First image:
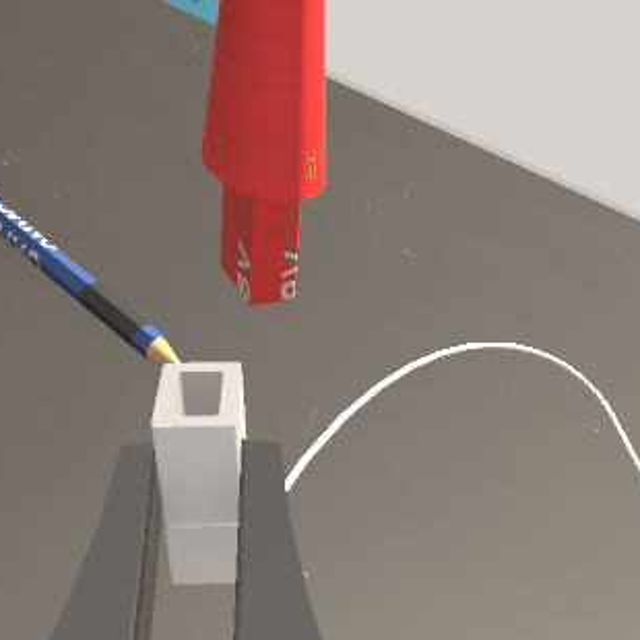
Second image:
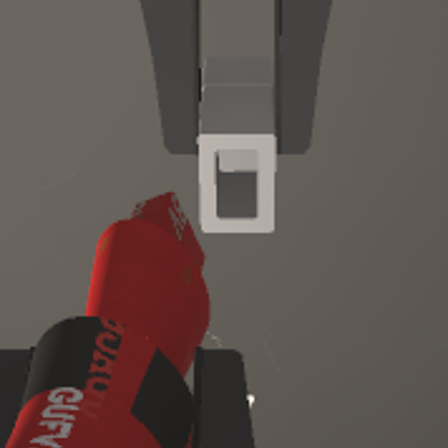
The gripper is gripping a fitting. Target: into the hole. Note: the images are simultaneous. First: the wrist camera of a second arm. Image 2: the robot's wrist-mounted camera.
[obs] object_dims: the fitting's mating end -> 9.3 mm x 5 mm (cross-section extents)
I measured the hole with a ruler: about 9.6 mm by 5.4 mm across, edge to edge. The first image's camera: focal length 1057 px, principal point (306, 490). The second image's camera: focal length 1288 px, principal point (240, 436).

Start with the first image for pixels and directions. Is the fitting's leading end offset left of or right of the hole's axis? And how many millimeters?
right, 7 mm
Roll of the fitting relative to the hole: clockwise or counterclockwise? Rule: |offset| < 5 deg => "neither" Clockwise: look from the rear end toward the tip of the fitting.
counterclockwise
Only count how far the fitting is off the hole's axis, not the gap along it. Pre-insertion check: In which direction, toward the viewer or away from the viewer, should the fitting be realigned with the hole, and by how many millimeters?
Away from the viewer, 3 mm
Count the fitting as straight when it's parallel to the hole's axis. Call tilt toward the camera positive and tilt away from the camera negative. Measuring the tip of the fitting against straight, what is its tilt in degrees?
-2°
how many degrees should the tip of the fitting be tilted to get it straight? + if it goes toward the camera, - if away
+2°
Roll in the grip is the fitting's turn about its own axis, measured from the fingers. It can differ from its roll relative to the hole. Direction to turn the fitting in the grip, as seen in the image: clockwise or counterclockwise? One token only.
clockwise
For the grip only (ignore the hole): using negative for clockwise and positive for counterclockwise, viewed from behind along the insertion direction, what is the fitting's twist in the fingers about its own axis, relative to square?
22°
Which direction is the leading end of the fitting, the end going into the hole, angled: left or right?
left
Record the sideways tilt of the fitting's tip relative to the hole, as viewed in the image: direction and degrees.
Left, 6°
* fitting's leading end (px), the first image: (256, 282)
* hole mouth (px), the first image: (198, 393)
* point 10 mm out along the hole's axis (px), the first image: (190, 315)
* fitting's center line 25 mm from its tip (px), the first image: (270, 34)
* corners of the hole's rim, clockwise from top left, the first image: (178, 371), (223, 370), (218, 415), (170, 416)
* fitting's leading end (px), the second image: (171, 229)
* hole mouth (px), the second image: (237, 184)
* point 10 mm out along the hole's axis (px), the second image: (236, 224)
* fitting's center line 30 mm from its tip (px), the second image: (125, 379)
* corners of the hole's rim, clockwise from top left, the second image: (215, 149), (258, 149), (258, 218), (216, 218)
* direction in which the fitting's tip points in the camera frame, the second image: [0.11, -0.61, 0.79]
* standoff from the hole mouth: 15 mm
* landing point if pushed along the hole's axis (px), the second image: (177, 169)
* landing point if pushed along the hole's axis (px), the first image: (262, 401)
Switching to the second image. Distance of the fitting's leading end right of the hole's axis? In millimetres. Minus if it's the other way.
-8
